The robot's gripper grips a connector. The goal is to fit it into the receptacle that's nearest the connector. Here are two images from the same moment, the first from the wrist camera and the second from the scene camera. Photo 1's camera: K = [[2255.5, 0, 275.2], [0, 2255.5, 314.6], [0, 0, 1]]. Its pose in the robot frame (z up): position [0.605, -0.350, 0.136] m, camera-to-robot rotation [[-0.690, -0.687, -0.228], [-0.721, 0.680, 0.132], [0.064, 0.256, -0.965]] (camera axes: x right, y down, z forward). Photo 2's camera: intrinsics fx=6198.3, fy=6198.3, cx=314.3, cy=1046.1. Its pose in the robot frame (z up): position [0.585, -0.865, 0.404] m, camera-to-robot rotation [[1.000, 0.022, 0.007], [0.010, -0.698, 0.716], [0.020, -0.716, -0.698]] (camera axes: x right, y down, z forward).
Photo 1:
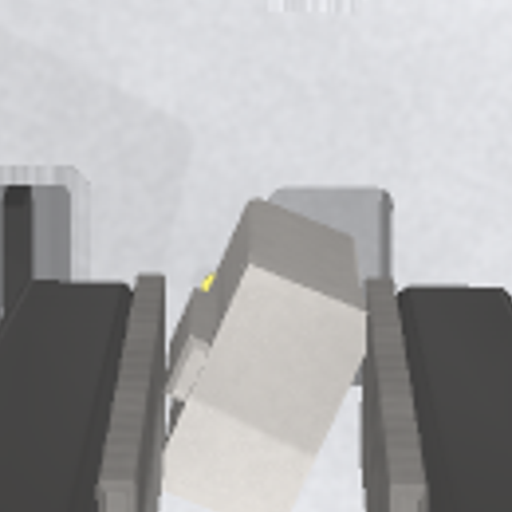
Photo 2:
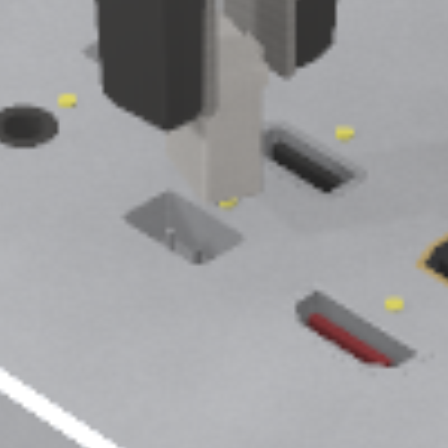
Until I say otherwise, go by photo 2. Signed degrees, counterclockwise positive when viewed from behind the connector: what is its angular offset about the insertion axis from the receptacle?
-23

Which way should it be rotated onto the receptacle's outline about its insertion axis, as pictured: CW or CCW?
CCW

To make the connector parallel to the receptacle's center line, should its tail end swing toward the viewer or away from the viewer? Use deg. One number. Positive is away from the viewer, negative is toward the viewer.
-6

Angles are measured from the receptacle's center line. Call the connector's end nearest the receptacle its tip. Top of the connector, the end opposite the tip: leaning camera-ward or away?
Away

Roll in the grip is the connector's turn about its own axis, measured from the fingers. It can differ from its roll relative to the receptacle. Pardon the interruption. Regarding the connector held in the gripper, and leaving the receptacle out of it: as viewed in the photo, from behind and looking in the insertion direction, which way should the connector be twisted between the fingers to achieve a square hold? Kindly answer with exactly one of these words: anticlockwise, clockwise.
anticlockwise

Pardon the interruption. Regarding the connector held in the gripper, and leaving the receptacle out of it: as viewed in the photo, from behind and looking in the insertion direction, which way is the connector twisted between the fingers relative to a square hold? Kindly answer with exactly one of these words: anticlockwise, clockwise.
clockwise

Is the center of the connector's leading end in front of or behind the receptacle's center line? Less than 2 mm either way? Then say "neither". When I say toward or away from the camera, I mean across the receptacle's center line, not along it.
Behind

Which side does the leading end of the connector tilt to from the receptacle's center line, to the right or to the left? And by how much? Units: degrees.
0°

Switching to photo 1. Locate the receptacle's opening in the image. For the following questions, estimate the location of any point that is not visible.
(328, 288)

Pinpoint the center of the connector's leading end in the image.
(265, 303)

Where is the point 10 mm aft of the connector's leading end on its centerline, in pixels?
(264, 365)

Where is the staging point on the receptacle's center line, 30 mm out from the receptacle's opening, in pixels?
(384, 446)

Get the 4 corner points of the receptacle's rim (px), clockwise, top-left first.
(267, 187), (393, 187), (388, 386), (264, 386)

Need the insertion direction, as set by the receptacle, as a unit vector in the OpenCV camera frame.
[-0.06, -0.26, 0.96]

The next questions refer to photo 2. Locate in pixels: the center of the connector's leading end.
(213, 175)

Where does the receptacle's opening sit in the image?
(183, 227)

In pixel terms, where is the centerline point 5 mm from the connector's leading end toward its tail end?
(214, 133)

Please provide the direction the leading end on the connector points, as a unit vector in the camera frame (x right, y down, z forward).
[-0.01, 0.78, 0.63]

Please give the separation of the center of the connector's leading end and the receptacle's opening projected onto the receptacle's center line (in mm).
5.0 mm

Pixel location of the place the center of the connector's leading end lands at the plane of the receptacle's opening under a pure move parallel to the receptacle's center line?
(213, 213)

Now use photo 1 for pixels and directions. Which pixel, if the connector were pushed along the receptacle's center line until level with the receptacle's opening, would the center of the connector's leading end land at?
(260, 282)
